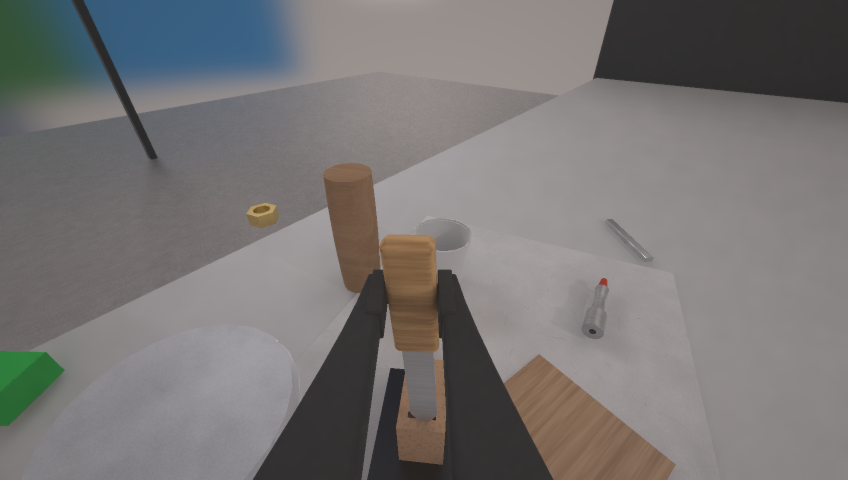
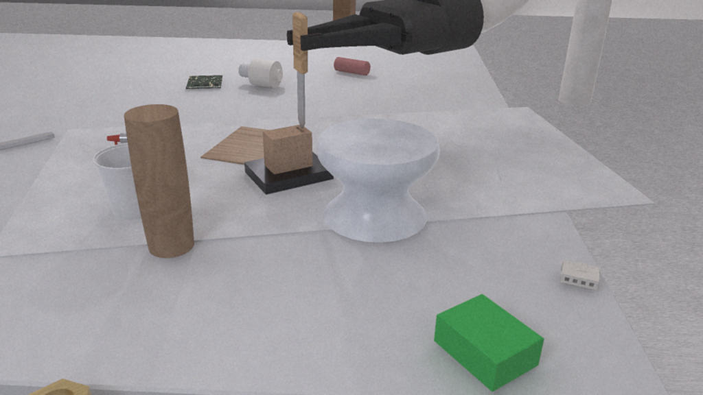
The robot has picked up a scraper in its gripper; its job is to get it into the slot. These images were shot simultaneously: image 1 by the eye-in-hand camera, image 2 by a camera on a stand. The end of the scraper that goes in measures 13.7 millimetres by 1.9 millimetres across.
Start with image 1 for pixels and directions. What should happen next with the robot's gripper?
Swing the scraper's upper end 3 degrees to the right, pivoting on its leading end. Move the scraper 1.5 mm to the left and 3.0 mm away from the viewer. Then push it straight in.
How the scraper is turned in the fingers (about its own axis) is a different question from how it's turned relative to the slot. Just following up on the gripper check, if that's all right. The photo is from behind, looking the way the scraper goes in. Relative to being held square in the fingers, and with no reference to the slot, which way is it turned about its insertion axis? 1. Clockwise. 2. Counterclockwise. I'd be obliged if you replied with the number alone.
1
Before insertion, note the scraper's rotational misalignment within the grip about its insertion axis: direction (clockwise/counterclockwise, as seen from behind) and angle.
Clockwise, 6°
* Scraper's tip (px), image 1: (424, 420)
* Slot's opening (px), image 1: (421, 415)
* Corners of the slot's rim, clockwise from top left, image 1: (408, 411), (436, 414), (435, 420), (407, 417)
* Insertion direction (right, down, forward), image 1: [0.00, 0.82, 0.57]
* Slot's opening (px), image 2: (299, 129)
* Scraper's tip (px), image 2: (301, 128)
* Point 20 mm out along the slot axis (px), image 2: (299, 111)
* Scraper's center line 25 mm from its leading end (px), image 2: (301, 105)
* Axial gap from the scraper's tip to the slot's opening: 0.6 mm
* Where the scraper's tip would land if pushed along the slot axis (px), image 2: (301, 128)
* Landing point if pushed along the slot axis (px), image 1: (424, 421)
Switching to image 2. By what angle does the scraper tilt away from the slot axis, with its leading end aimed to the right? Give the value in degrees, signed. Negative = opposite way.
-1
